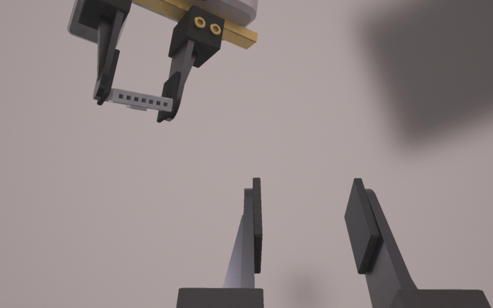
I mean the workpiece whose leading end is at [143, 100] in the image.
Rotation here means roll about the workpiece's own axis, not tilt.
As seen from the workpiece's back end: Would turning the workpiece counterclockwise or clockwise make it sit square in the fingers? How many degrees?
7.3° counterclockwise
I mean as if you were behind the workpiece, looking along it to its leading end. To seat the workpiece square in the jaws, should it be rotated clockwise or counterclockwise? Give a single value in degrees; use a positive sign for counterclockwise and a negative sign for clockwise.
+7.3
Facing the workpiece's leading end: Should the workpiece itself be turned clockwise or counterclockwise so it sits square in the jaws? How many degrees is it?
7.3° clockwise
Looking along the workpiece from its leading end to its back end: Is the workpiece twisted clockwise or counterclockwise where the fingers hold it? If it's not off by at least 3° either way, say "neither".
counterclockwise
